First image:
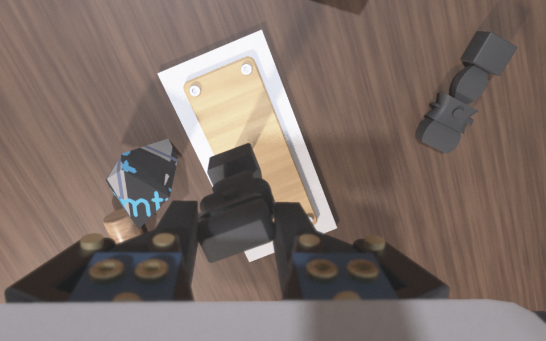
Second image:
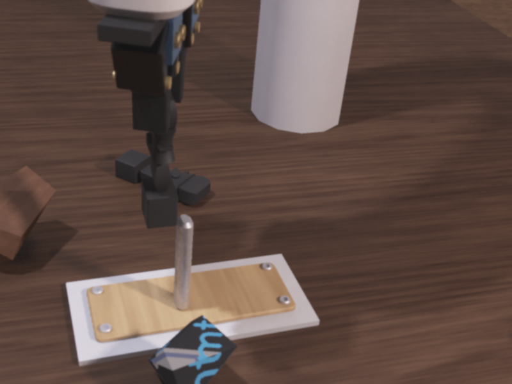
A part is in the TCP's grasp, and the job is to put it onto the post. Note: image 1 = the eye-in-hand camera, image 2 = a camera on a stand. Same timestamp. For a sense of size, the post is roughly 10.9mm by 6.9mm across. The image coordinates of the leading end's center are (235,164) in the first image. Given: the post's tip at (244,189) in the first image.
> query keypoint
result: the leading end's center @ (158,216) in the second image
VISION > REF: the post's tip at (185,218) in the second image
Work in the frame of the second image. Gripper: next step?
Shift the part 12.2 mm right and 1.8 mm away from the camera. Then guide it straight on.
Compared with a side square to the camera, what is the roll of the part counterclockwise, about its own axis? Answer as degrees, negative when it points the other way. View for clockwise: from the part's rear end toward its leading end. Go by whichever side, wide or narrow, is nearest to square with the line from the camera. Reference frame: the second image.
11
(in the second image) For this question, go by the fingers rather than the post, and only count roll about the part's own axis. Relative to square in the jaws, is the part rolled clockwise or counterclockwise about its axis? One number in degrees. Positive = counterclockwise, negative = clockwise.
23
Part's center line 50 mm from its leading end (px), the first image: (235,219)
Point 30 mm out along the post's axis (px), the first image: (246,221)
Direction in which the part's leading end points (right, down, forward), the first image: [-0.08, -0.35, 0.93]
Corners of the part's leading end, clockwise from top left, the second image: (140,207), (170,204), (177,226), (147,229)
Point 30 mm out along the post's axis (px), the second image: (187,163)
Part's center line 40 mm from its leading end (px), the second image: (160,141)
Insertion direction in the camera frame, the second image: [-0.09, 0.84, 0.54]
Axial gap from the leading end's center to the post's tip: 1.9 mm
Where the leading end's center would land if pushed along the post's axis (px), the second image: (158,220)
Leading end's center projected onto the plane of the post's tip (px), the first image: (235,163)
